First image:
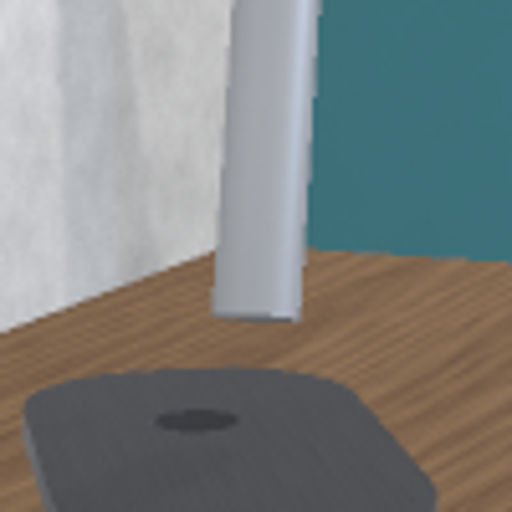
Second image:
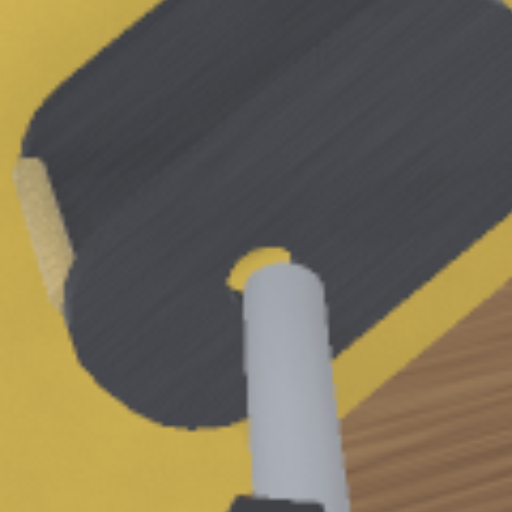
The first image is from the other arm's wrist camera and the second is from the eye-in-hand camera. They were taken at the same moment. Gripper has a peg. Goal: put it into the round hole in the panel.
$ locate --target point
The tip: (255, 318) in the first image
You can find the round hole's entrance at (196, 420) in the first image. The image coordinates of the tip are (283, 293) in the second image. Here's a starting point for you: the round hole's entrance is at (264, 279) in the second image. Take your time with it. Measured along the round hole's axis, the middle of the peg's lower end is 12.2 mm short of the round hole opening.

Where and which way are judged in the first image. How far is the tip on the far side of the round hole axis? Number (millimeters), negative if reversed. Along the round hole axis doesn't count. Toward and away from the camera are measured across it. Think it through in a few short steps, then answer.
The first image: tip at (255, 318), round hole at (196, 420)
The second image: tip at (283, 293), round hole at (264, 279)
Let g be the gap along the axis, d the offset away from the first image's camera, and s the offset to the right in the first image
s ≈ 7.0 mm
In the first image it looks 11.4 mm out along the axis: 0.97 g + 0.25 d = 11.4
In the second image it looks 1.2 mm across the axis (right is positive): -1.0 d - 0.1 s = 1.2
Solving: g = 12.2 mm, d = -1.9 mm
Final answer: -1.9

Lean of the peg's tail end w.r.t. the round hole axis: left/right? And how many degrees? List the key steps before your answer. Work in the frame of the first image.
Tip at (255, 318)
30 mm back along its center line: (272, 55)
If it were straight, that would be at (250, 52)
The difference has a component of 22.6 px right
At about 8.99 px/mm, that's 22.6 / 8.99 = 2.5 mm
Its tail end leans asin(2.5 / 30) = 5° that way, so its tip points left
Final answer: Right, 5 degrees

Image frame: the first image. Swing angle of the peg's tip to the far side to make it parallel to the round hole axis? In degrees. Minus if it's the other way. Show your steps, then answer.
If it were straight, the peg would be seen about 78° from end-on
It's seen about 95° from end-on
Its tail end leans 95 - 78 = 17° to the far side, so its tip points to the near side
Final answer: 17

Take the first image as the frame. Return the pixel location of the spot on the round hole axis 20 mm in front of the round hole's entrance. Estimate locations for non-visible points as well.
(192, 248)

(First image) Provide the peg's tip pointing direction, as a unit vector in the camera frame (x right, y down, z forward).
[-0.07, 0.99, -0.08]

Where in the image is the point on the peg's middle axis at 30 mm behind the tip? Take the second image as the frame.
(299, 482)

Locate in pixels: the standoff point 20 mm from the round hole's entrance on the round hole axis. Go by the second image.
(318, 375)

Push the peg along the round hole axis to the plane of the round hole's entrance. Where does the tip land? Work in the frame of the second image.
(252, 237)

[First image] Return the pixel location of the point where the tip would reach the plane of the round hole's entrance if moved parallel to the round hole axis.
(257, 423)

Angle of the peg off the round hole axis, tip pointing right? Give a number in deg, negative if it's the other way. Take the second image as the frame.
17

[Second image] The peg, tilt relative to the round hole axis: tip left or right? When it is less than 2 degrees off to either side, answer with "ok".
Right
